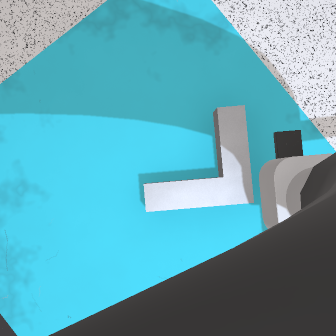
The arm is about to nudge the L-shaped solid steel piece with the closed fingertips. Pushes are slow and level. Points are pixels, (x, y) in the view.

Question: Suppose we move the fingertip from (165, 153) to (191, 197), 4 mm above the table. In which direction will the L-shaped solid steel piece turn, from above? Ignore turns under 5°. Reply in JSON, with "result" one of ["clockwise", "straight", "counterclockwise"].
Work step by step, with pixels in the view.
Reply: In the view, it goes mostly down.
The center of mass is at (210, 172).
The push's line passes left of the center of mass.
Pushing down, left of the center of mass, turns it counterclockwise.
Answer: {"result": "counterclockwise"}
